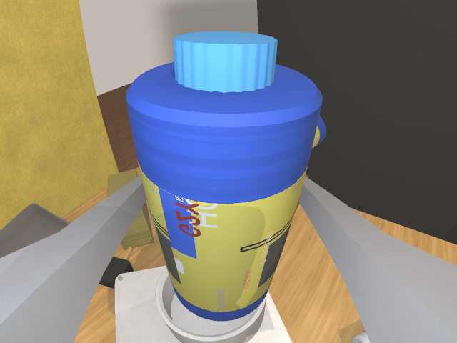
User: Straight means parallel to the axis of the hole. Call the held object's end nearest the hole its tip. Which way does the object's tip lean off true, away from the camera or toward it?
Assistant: Away

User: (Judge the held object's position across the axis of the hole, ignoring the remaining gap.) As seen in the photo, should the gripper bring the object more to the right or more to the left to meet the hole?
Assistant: It should bring it more to the left.

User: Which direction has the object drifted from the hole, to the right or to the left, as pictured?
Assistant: It has drifted to the right.

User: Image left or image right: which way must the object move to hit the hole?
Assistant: Image left

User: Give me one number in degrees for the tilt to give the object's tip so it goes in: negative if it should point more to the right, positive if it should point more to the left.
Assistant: -4°

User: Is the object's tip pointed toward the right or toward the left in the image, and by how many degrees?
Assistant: Toward the left, 4°
